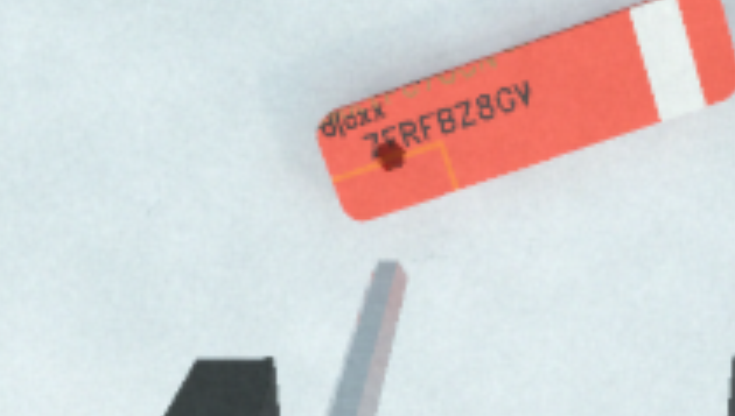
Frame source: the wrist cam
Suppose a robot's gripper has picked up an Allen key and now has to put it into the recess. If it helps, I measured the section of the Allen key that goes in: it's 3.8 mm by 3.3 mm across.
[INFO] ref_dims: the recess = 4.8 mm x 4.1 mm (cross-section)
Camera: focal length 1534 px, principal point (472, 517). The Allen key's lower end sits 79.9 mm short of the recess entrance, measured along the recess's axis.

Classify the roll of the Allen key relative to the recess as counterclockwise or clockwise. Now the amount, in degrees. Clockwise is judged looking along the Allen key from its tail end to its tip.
Can't tell exactly from this view: probably between 33 degrees clockwise and 2 degrees clockwise. A closer look or another angle would help.
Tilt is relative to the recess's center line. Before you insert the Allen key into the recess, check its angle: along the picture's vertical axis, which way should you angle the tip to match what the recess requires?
Down
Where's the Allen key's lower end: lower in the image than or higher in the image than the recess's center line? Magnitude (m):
0.000 m
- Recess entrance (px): (390, 155)
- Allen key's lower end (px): (389, 276)
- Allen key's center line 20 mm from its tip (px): (372, 337)
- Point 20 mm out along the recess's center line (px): (380, 177)
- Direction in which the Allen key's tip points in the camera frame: [0.02, -0.40, 0.92]
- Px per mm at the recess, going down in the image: 7.0
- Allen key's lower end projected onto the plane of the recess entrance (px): (427, 156)
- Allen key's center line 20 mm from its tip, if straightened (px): (372, 328)
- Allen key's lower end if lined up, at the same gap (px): (333, 275)
